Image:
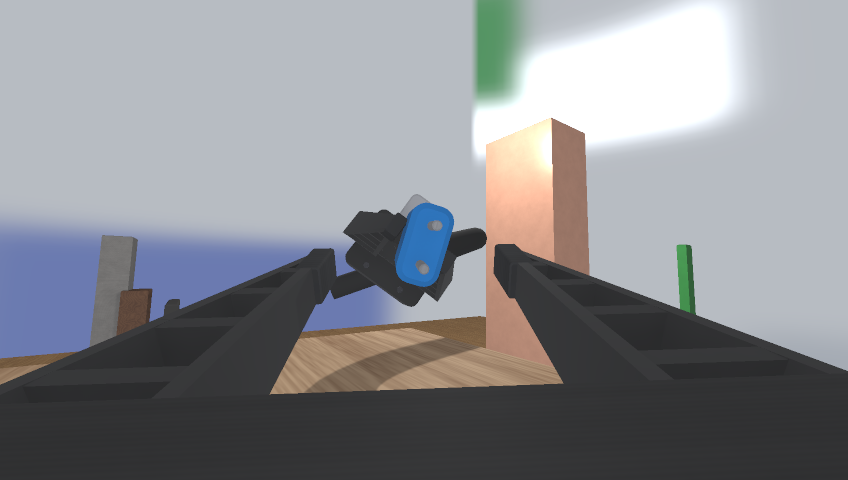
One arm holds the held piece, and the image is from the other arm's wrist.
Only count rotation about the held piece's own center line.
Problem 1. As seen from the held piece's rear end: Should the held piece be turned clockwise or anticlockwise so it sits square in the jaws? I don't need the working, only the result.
Anticlockwise
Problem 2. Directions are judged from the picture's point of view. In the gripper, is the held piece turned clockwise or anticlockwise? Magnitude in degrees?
Anticlockwise, 20°
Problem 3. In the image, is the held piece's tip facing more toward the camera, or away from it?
Toward
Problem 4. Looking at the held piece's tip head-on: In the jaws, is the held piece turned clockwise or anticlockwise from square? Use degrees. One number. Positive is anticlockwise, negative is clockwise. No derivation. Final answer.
+20
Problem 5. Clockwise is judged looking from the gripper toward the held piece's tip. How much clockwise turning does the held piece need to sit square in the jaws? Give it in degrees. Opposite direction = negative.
-20
